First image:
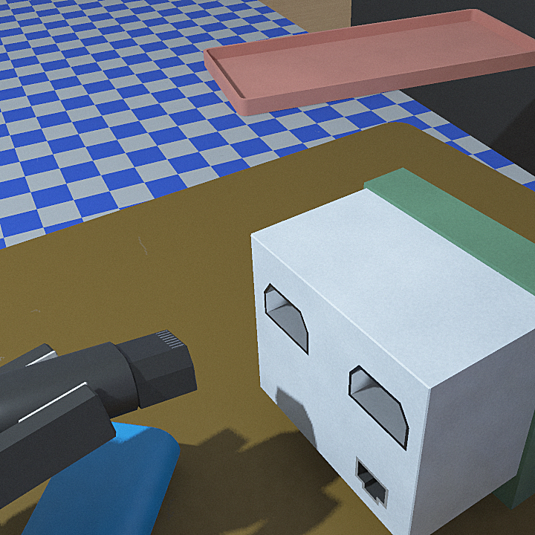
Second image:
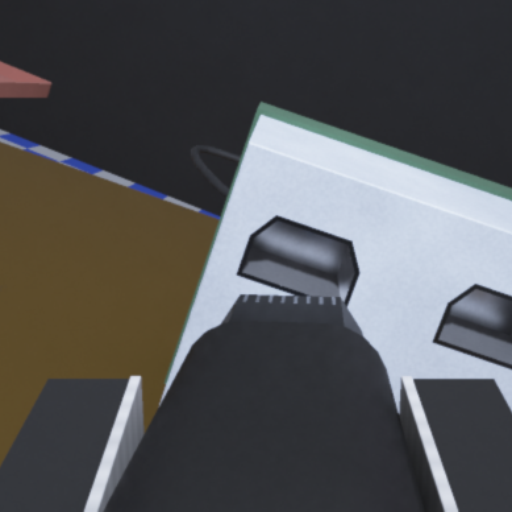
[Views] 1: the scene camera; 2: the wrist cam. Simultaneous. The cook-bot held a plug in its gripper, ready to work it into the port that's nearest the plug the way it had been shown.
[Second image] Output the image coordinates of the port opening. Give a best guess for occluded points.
(302, 261)

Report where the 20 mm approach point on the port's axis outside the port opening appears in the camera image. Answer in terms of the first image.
(228, 342)

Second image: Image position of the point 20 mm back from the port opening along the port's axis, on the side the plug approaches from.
(304, 302)

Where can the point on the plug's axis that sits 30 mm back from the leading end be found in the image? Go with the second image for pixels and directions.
(276, 445)

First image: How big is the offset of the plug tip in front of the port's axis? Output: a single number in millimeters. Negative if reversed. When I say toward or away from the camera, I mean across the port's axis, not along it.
-2

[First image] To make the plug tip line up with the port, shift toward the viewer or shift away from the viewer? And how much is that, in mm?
toward, 2 mm

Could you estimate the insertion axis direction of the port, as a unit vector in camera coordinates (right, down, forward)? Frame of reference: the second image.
[0.04, -0.12, 0.99]

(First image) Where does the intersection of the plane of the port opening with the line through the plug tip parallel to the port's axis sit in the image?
(280, 310)

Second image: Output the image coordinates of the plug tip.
(289, 336)

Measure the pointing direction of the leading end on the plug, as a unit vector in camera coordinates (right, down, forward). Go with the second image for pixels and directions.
[0.07, -0.01, 1.00]

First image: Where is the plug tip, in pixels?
(180, 356)

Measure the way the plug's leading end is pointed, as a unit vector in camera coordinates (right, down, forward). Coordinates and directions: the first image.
[0.87, -0.24, 0.42]

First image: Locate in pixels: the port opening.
(285, 315)

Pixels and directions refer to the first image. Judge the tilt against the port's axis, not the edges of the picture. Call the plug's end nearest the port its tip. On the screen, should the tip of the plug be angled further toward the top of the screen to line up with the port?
Yes

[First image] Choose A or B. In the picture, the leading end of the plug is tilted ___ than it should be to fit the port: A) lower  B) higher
A

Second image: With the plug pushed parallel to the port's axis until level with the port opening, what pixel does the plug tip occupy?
(290, 256)

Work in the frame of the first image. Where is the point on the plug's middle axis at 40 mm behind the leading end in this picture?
(36, 402)

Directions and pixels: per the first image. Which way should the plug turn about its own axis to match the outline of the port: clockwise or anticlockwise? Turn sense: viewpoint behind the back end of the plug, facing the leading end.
clockwise

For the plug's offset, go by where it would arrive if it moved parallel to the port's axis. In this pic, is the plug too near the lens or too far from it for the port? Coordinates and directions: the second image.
Too near
